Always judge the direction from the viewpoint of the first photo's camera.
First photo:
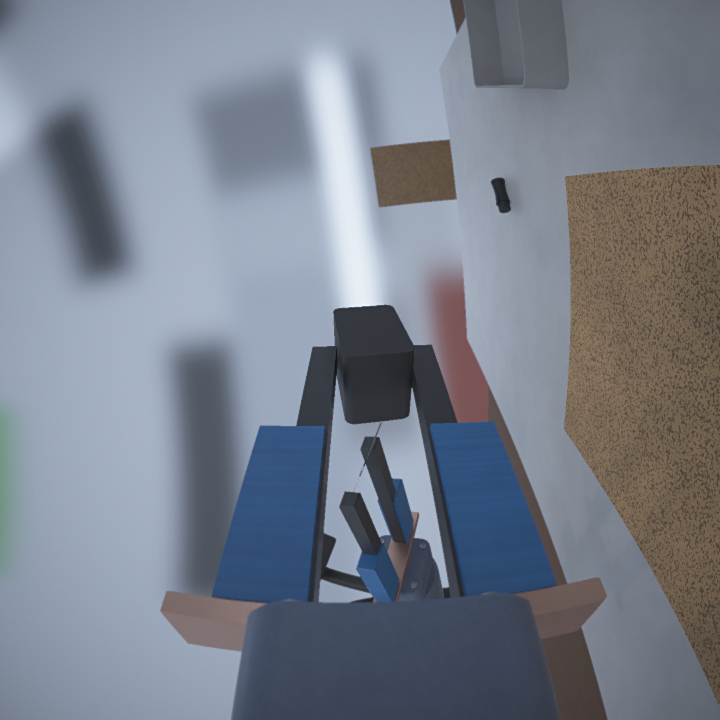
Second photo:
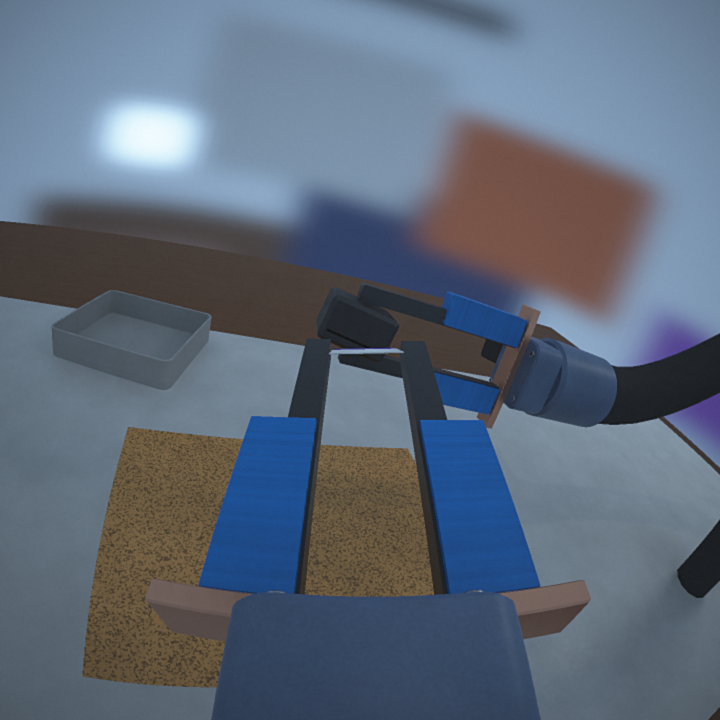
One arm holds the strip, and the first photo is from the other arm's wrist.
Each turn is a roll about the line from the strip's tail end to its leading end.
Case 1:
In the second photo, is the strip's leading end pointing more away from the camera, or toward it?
Away
